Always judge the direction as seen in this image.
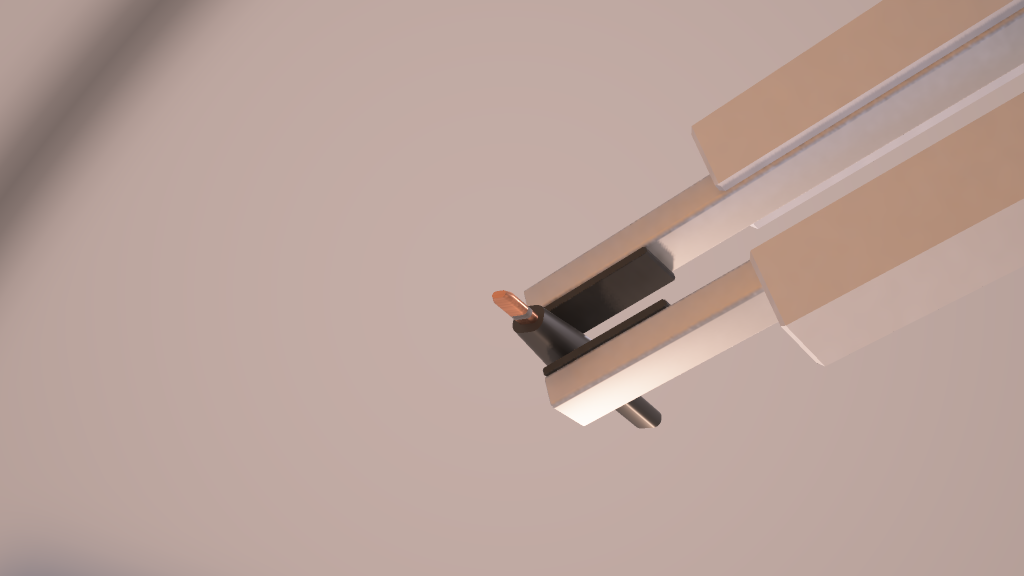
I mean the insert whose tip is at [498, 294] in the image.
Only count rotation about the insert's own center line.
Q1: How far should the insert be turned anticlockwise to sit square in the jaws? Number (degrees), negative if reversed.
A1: 23
